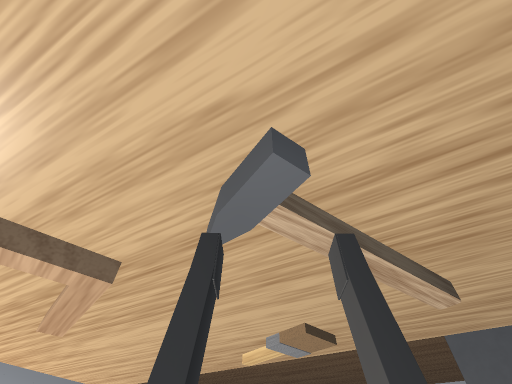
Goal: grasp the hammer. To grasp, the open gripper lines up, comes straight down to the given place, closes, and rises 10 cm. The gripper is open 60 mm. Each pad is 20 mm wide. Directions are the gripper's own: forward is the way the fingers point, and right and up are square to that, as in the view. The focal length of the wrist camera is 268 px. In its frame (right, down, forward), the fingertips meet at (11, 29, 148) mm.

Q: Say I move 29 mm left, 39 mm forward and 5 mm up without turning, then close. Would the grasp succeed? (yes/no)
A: no

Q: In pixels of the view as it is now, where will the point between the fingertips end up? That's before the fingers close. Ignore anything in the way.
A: (229, 189)

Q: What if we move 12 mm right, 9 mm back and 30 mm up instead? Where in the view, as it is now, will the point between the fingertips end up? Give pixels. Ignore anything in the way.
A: (308, 221)

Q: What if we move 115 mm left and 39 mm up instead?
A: (30, 192)
